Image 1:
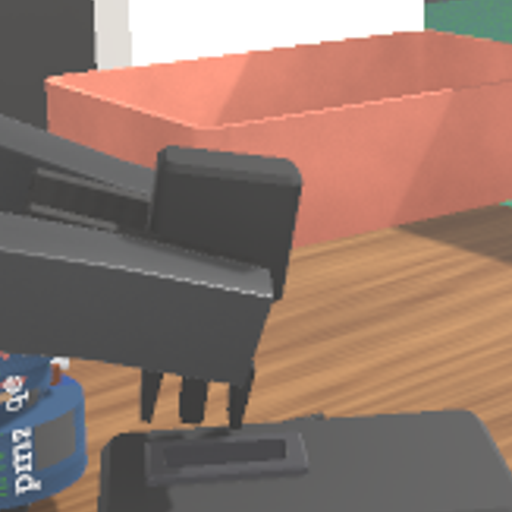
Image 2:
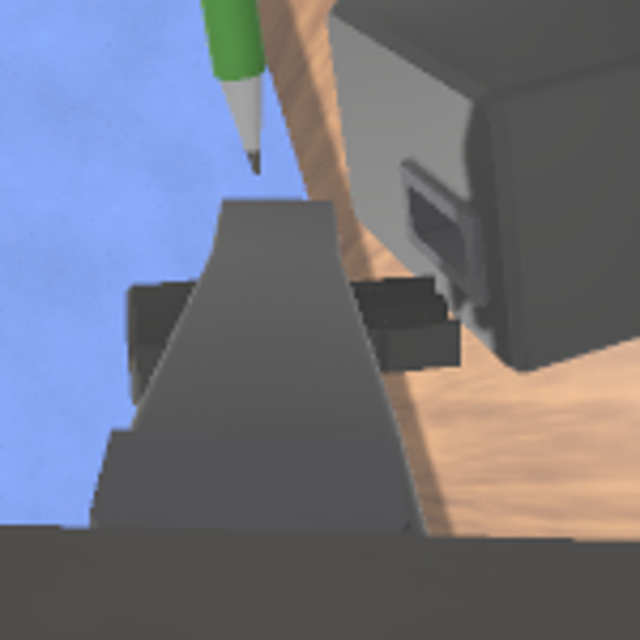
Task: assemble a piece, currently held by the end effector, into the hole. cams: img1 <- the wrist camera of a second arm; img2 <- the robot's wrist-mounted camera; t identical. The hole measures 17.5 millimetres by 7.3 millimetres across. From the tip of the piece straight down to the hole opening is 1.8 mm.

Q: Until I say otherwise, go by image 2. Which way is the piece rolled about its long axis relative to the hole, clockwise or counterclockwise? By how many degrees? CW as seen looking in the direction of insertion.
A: 2 degrees counterclockwise
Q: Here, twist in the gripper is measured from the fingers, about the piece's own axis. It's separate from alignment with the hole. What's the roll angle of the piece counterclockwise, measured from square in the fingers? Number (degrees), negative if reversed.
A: 1
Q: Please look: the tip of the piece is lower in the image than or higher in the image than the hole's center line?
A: lower
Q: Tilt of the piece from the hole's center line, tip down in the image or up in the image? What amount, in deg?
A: 11 degrees down
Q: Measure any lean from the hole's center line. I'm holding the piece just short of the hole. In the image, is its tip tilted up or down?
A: Down
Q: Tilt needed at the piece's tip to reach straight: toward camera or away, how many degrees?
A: Away, 6°
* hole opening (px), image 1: (225, 452)
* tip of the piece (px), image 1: (189, 415)
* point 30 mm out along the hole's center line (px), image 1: (218, 246)
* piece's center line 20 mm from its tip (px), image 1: (210, 290)
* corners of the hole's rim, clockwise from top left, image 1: (163, 446), (285, 438), (290, 459), (163, 468)
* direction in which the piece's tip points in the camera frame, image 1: [-0.17, 0.95, 0.27]
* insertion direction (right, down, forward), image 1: [0.02, 0.99, 0.17]
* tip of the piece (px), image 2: (446, 319)
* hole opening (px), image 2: (436, 230)
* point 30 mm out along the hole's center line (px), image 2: (209, 294)
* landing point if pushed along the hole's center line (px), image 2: (459, 315)
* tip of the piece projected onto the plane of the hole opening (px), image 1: (190, 427)
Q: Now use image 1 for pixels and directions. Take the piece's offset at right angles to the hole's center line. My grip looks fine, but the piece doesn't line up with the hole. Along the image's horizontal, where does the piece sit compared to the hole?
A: To the left of it.
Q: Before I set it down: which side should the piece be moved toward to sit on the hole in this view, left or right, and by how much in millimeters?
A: Right, 5 millimeters
